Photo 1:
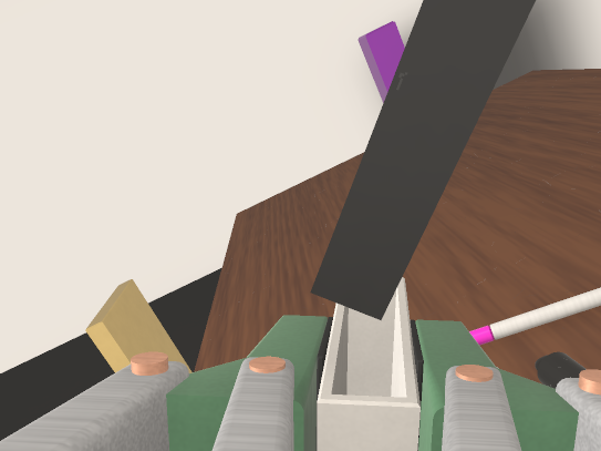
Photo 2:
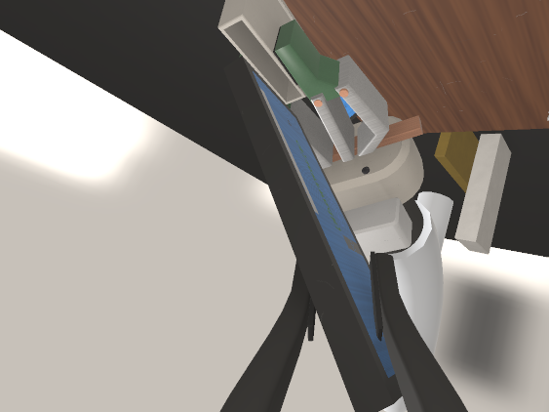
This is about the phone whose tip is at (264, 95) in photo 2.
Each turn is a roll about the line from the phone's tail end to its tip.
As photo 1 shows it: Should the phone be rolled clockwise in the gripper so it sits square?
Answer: Yes

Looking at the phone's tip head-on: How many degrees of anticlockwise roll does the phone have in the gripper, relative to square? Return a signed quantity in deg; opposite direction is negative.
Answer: -23

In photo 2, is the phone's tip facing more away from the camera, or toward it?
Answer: Away

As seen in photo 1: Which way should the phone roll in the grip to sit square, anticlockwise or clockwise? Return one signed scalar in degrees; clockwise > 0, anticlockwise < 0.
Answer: 23

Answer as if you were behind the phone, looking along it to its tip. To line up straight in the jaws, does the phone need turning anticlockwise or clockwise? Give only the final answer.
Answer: Clockwise
